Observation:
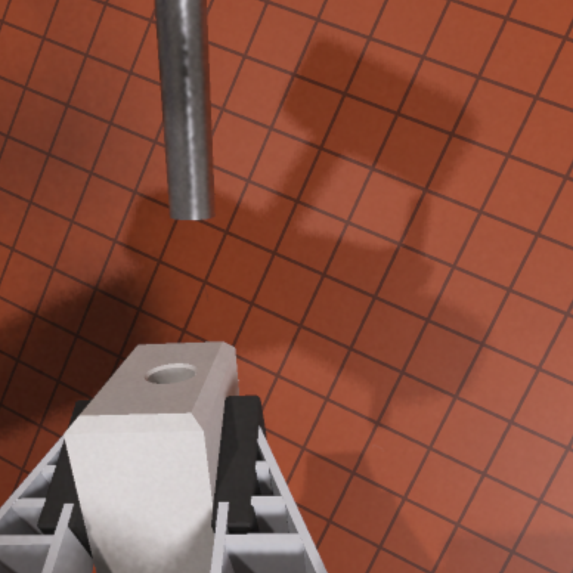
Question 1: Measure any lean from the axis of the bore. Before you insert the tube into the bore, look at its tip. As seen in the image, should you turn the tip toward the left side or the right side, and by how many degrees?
The right side, 3 degrees
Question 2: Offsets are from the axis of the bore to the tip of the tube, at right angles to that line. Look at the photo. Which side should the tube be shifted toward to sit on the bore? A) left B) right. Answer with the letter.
A
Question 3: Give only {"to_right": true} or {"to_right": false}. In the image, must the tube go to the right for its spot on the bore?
{"to_right": false}
